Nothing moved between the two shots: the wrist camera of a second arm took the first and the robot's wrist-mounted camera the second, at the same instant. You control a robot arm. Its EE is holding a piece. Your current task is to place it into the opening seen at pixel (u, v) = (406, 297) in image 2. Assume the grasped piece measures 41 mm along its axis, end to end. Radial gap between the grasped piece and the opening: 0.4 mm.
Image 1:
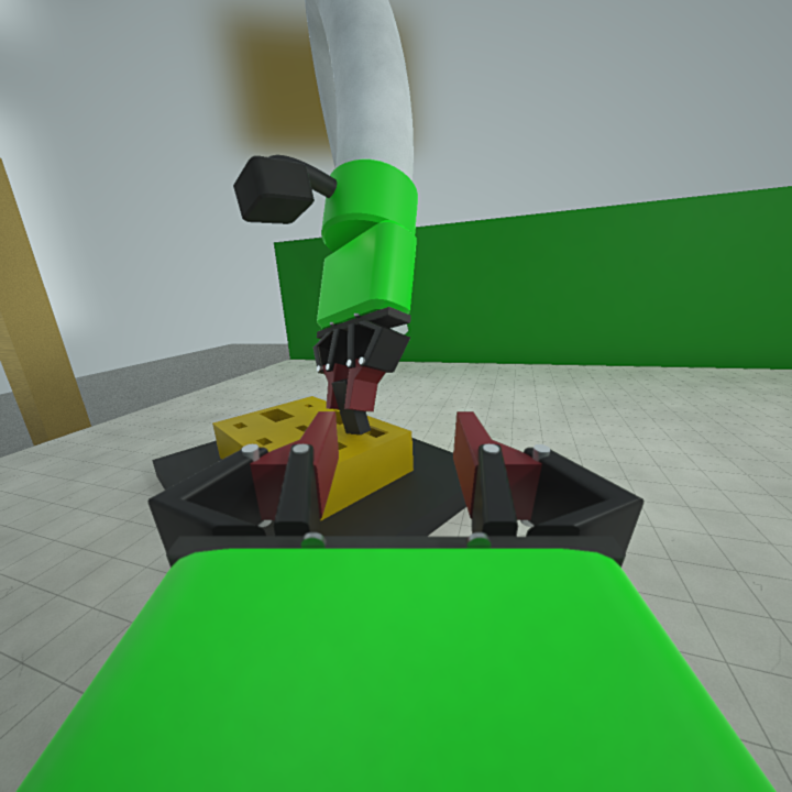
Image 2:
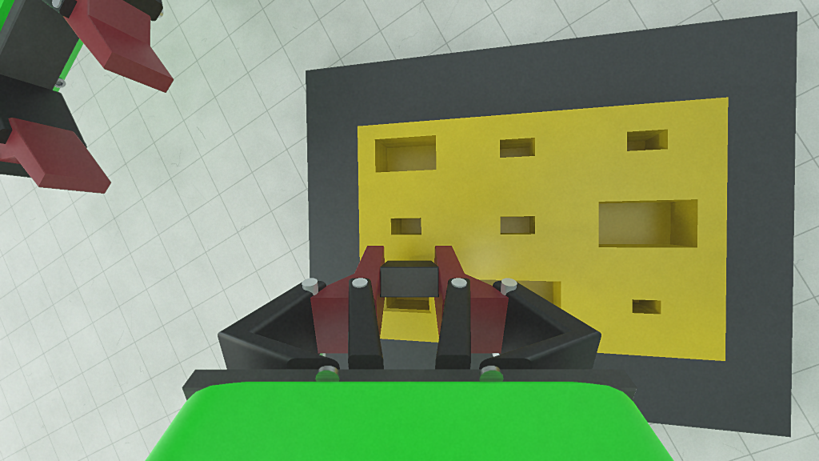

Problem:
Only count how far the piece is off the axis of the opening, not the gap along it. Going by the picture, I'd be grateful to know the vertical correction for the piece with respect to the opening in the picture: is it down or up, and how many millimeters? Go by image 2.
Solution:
Down, 13 mm
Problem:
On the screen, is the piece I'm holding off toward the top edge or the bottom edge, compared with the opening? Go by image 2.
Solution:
top
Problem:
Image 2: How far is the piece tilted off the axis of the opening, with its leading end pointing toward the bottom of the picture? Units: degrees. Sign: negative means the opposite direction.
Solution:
+4
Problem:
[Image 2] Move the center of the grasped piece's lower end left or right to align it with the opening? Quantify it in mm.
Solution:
2 mm left
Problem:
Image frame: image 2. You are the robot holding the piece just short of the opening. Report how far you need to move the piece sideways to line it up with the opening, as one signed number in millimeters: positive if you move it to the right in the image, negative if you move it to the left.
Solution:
-2 mm
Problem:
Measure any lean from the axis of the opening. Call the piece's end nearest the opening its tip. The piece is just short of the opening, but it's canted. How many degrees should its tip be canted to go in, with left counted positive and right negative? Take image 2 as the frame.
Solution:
-13°
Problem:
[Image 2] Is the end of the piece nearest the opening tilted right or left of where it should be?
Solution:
left
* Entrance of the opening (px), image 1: [373, 431]
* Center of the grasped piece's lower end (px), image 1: [358, 432]
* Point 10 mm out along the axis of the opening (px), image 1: [372, 419]
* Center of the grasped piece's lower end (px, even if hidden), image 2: [409, 271]
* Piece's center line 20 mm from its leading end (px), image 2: [409, 276]
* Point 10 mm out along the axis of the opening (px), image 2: [401, 302]
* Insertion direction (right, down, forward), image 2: [0.22, -0.03, 0.98]
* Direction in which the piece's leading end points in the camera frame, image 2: [0.00, 0.03, 1.00]
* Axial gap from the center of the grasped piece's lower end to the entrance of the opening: 3 mm
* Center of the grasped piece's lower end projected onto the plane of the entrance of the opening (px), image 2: [410, 270]
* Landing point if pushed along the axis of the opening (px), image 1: [358, 435]
